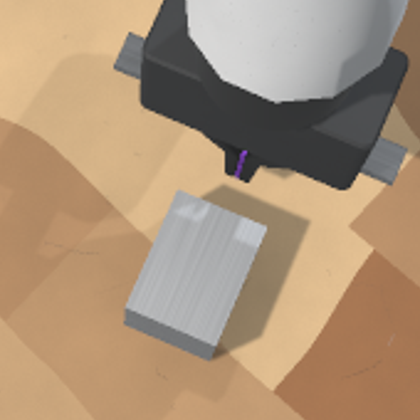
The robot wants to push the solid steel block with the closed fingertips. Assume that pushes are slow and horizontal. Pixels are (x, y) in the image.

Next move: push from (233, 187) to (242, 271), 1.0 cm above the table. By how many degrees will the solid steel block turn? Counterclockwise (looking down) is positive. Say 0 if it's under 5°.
-18
